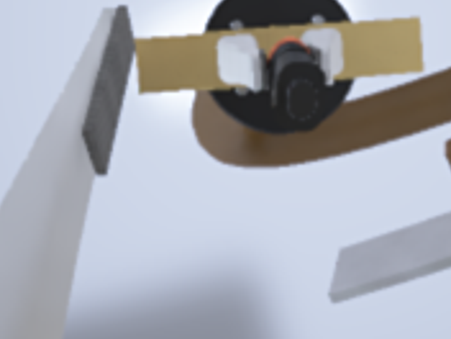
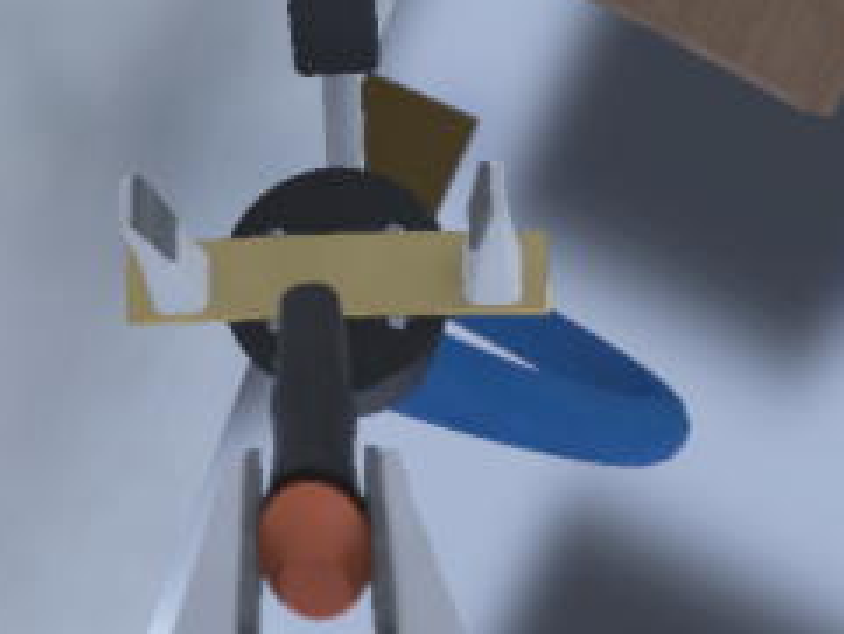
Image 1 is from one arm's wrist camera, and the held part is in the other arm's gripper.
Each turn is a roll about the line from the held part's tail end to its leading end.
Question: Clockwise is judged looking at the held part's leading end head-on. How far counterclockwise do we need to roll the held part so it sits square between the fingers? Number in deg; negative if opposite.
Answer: 10.1

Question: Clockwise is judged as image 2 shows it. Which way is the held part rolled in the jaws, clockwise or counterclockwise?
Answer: Counterclockwise

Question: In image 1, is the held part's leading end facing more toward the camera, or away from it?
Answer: Toward
